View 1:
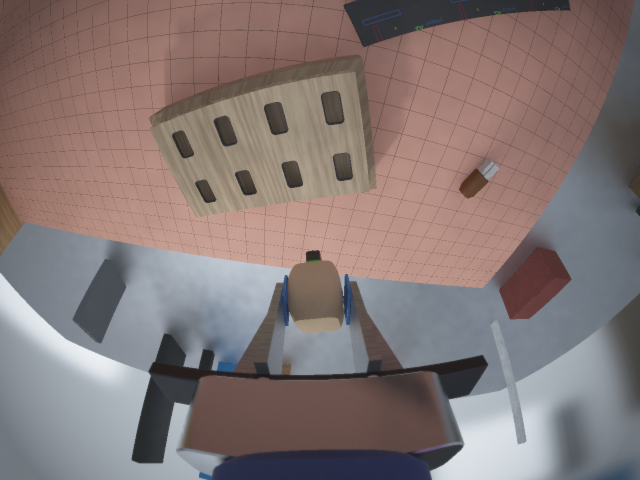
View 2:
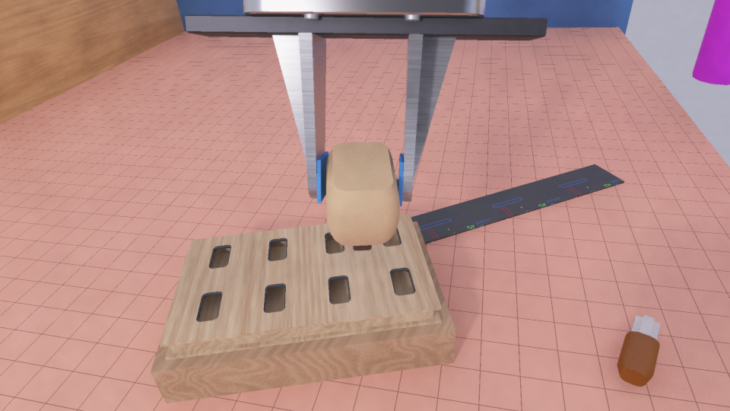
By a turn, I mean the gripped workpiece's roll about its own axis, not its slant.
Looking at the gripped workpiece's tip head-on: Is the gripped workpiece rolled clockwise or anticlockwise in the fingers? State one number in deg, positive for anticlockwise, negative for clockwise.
-8.0
